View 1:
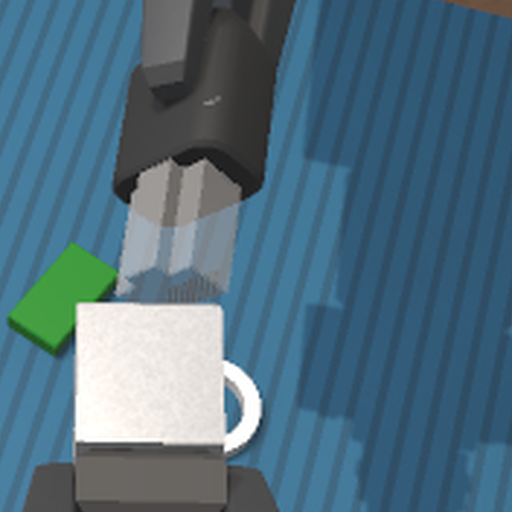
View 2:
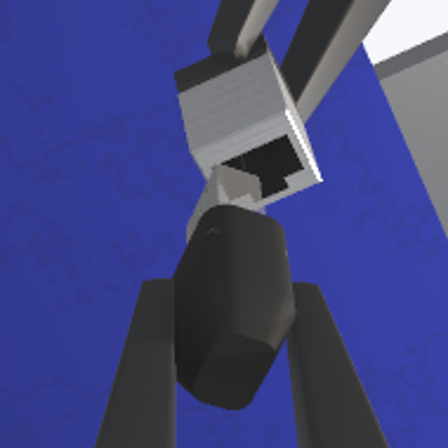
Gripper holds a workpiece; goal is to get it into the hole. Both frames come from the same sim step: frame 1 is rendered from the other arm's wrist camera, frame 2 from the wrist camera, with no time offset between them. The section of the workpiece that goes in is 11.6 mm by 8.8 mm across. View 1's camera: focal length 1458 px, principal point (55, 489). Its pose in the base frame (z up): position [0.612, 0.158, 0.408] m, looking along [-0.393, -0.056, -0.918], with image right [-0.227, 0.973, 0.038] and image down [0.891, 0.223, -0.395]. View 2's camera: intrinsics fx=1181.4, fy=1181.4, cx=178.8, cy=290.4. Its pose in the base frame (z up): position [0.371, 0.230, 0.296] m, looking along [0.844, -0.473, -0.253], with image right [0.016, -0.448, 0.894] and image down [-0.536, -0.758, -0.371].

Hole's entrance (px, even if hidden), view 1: (144, 335)
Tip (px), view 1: (170, 294)
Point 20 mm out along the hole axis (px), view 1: (143, 179)
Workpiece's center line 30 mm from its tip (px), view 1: (200, 89)
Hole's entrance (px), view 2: (257, 168)
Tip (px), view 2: (222, 201)
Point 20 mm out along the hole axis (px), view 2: (281, 254)
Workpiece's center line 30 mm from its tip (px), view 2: (230, 330)
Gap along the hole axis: 8 mm
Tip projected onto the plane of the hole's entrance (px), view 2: (214, 167)
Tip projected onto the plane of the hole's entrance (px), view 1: (171, 359)
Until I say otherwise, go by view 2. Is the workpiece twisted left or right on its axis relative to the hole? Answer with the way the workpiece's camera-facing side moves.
Left
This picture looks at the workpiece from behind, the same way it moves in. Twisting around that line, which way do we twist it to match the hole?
Clockwise.
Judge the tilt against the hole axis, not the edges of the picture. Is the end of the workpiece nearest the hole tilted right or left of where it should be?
right
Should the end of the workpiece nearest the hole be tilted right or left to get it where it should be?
left
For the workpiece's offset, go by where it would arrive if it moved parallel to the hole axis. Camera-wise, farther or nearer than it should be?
Nearer
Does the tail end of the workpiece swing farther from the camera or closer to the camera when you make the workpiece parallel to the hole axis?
Farther
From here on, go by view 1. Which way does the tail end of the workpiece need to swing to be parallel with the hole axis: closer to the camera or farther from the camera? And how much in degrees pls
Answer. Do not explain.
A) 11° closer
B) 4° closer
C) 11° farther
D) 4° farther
B
